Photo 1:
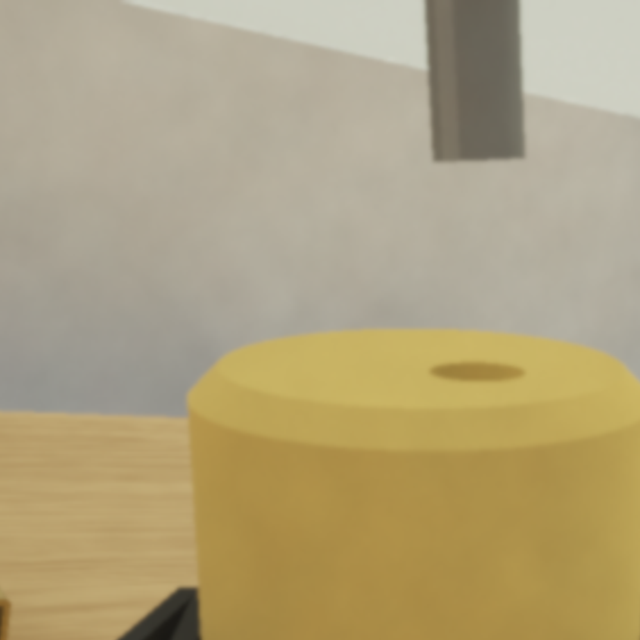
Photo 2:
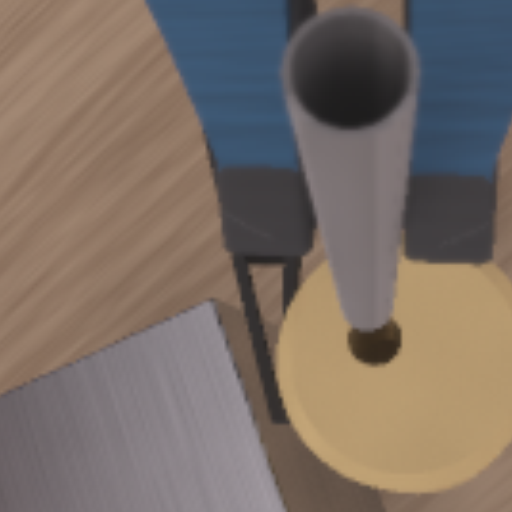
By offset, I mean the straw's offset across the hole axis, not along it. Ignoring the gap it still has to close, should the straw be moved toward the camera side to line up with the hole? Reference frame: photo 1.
No
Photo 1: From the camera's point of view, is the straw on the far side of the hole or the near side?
The near side
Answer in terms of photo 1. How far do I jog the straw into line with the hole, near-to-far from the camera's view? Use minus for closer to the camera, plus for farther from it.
+2.4 mm
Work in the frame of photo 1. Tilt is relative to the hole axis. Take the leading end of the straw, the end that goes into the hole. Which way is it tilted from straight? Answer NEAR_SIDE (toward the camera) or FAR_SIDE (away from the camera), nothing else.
NEAR_SIDE
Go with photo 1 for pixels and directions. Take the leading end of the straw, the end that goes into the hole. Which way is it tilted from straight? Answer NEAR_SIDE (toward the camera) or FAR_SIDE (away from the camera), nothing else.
NEAR_SIDE
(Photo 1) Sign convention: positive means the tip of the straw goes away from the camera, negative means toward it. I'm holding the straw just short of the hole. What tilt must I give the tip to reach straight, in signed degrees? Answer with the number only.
3
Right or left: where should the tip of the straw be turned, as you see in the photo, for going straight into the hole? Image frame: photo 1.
left
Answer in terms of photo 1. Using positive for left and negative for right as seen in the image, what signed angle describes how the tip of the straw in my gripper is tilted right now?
-3°
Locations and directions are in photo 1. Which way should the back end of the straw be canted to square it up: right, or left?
It should be canted right.
